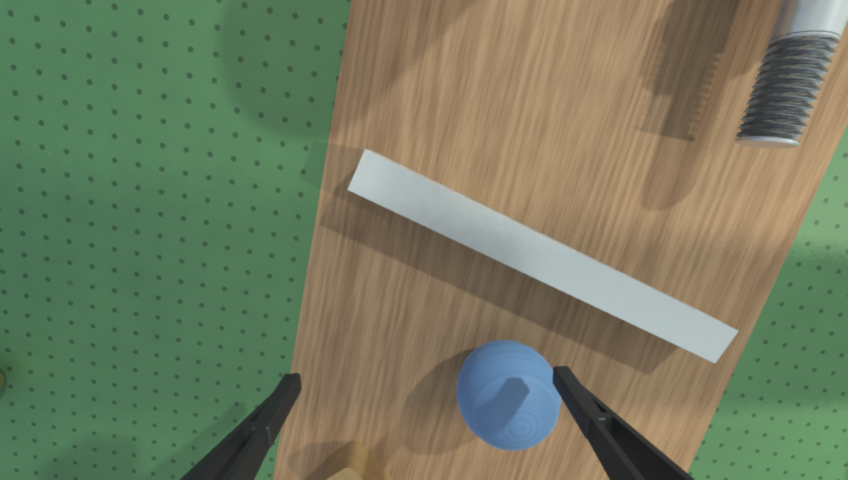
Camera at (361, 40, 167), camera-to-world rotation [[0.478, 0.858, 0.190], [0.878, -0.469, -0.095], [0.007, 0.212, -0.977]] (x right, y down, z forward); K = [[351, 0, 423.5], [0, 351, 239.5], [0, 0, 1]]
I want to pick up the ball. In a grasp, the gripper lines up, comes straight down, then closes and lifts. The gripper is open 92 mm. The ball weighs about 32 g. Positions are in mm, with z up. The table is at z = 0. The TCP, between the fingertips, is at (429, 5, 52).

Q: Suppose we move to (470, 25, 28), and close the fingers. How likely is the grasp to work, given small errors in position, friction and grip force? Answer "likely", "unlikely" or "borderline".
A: likely

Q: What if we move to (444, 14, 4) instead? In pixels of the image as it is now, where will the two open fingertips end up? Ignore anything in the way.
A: (365, 338) and (546, 333)

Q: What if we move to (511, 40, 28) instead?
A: (477, 454) and (674, 449)

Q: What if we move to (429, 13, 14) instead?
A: (344, 323) and (539, 318)

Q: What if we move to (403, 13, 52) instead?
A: (281, 312) and (544, 305)

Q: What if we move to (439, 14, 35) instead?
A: (347, 363) and (567, 357)

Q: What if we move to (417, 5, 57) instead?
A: (277, 362) and (542, 355)

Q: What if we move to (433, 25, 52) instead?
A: (353, 364) and (606, 357)
